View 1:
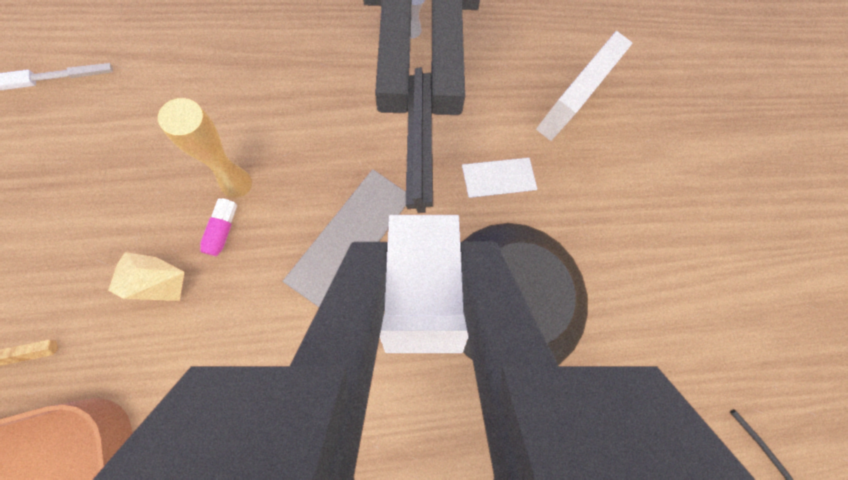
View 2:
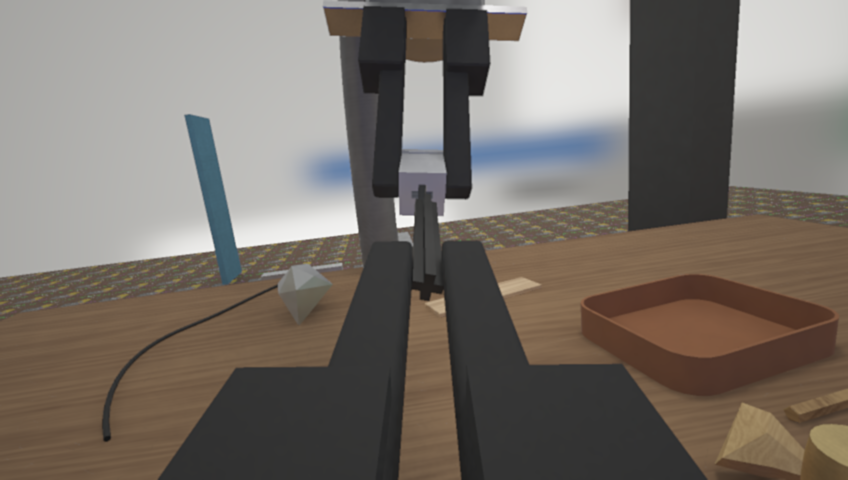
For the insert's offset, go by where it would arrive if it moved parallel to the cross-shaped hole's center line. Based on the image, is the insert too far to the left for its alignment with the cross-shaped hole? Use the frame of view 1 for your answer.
Yes

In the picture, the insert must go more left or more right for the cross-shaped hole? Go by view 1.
More right
